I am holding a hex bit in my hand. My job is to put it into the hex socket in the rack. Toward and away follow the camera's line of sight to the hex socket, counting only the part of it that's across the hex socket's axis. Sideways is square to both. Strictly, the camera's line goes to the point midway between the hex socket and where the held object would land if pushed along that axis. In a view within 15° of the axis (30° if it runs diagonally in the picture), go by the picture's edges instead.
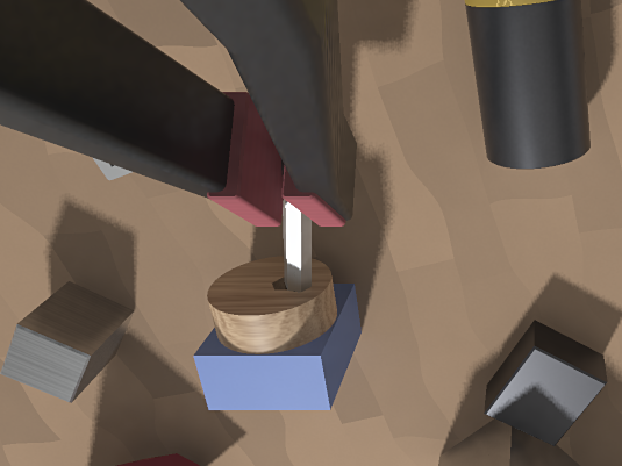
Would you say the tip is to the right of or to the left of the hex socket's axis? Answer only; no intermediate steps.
right
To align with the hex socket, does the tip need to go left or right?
left
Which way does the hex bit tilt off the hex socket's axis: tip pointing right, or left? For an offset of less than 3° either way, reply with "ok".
left
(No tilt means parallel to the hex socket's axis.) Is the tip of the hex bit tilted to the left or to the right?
The tip is tilted to the left.
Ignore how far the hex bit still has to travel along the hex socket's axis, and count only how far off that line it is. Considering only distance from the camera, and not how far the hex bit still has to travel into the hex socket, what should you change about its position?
Move it farther from the camera
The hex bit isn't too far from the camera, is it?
No, it isn't.
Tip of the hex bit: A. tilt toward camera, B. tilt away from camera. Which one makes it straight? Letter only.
A
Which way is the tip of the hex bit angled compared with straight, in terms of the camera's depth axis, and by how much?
Away from the camera, 8°
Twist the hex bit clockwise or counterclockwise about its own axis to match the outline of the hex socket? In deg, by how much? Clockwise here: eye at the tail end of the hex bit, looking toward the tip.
0°
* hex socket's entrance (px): [286, 283]
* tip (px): [298, 285]
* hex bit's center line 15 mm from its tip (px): [297, 237]
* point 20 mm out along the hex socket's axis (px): [272, 214]
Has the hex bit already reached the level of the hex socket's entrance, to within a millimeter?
yes
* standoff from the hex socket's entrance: 0.7 mm
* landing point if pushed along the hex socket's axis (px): [298, 287]
